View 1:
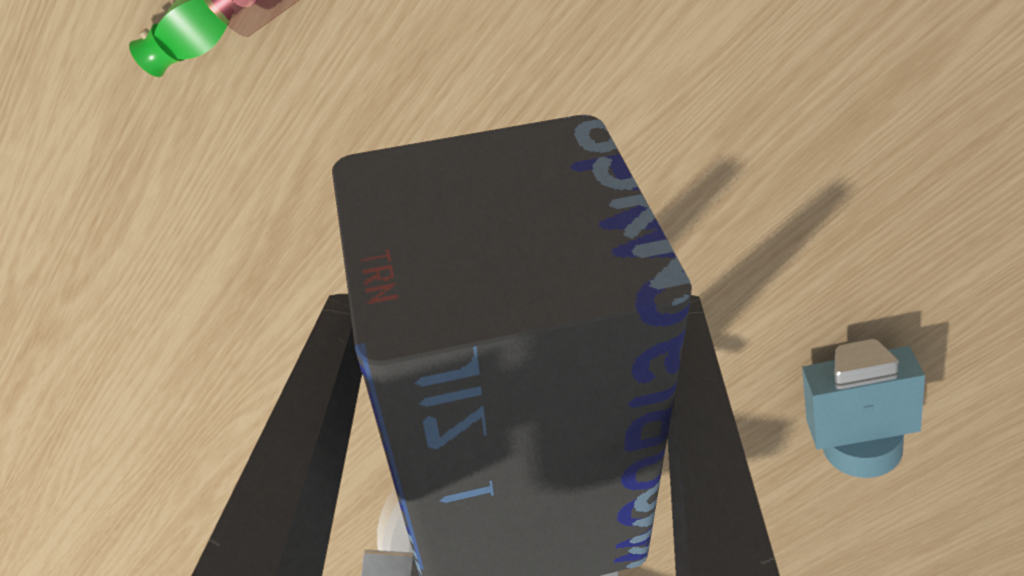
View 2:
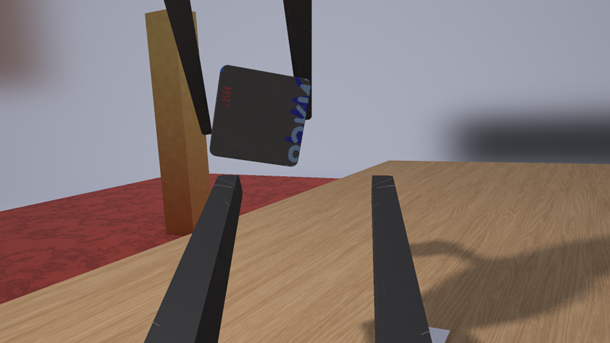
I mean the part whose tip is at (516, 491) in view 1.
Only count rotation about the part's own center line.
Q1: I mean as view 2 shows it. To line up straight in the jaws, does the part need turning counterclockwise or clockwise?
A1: counterclockwise
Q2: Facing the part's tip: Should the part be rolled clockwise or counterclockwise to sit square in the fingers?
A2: counterclockwise
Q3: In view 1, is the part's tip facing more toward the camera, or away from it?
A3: away
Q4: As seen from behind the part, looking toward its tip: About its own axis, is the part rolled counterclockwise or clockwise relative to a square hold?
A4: counterclockwise
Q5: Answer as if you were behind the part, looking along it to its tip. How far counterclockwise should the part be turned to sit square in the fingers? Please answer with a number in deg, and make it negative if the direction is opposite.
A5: -17
